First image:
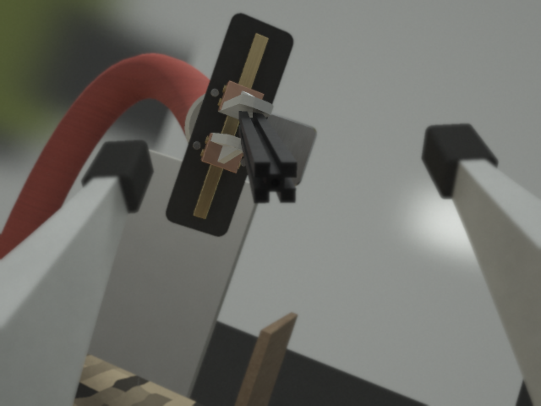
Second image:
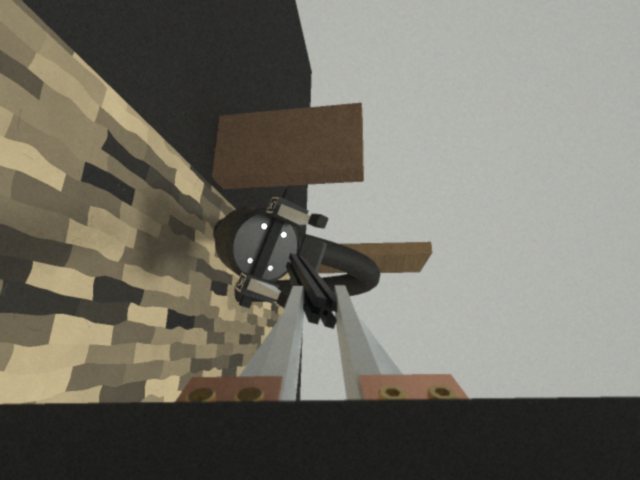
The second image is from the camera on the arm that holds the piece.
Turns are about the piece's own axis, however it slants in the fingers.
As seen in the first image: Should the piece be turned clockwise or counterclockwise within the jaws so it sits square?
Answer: Clockwise
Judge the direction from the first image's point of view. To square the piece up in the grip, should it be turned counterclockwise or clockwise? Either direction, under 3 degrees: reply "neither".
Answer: Clockwise
